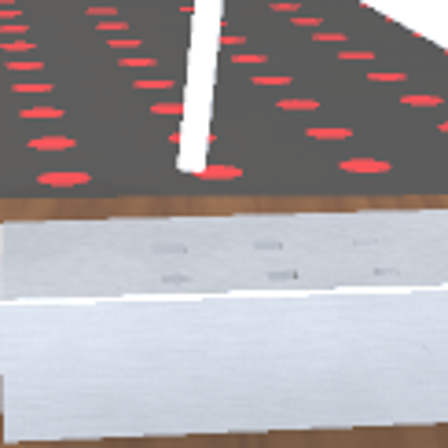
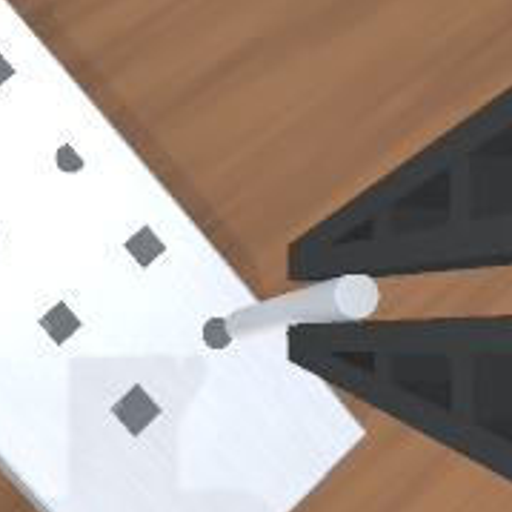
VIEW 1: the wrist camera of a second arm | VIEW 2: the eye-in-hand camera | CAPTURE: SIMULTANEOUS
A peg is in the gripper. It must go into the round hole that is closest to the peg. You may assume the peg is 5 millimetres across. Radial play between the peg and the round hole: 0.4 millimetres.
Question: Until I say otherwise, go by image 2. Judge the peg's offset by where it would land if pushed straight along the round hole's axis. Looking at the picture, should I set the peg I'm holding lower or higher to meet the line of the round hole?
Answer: lower
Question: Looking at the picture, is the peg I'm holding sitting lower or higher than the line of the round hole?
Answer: higher
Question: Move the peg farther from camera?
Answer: Yes
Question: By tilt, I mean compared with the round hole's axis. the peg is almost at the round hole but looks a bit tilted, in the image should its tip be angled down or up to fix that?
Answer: its tip should be angled up.
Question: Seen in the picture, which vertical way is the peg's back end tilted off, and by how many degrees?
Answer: Up, 2°
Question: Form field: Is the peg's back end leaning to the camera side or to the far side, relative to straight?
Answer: The back end leans 8° to the camera side.
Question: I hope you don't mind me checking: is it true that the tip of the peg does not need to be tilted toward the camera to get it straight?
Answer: No
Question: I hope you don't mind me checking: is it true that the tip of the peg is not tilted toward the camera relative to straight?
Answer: Yes
